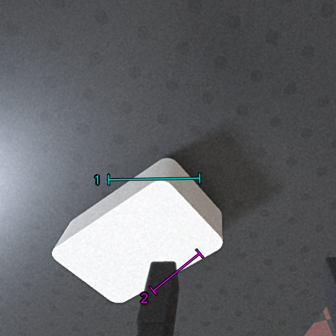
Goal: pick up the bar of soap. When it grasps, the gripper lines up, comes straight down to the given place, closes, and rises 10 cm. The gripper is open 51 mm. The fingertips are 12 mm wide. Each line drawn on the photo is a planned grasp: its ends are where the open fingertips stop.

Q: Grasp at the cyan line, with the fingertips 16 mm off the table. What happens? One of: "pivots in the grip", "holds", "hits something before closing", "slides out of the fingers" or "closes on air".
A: slides out of the fingers
